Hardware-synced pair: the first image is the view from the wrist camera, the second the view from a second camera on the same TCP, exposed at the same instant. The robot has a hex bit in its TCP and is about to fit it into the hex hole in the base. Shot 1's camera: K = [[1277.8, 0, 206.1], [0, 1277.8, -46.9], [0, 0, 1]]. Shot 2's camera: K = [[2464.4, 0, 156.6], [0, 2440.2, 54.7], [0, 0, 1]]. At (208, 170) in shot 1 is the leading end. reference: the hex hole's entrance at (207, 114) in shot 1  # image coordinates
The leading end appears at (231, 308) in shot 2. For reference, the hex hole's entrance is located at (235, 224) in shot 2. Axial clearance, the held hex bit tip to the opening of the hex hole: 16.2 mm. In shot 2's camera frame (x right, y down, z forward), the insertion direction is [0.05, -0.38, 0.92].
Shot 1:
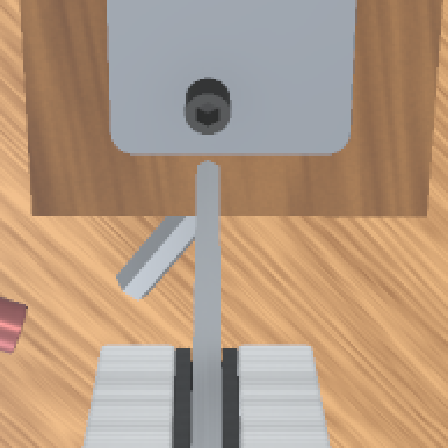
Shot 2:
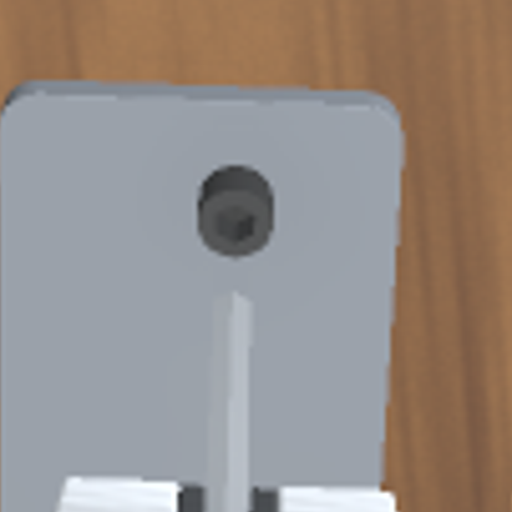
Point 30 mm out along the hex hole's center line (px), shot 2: (229, 390)
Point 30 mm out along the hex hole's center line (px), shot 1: (207, 225)
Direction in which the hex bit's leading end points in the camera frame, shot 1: [0.00, -0.36, 0.93]
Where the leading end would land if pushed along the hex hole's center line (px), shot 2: (235, 223)
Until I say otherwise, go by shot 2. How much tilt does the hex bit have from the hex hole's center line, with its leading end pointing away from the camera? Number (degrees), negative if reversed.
0
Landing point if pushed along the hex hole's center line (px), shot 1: (208, 114)
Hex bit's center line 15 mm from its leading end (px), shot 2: (229, 397)
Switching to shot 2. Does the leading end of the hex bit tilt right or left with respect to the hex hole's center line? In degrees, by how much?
0°
